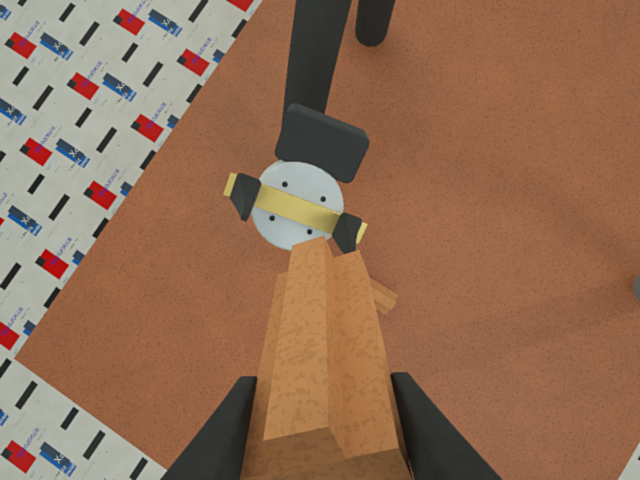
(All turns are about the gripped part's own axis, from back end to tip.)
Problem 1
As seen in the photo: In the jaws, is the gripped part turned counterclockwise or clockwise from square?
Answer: Counterclockwise
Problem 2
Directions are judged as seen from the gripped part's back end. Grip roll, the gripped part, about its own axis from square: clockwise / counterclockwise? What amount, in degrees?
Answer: Counterclockwise, 18.3 deg
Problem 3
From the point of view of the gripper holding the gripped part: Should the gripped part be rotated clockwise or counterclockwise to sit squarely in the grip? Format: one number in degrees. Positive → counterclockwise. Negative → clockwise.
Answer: -18.3
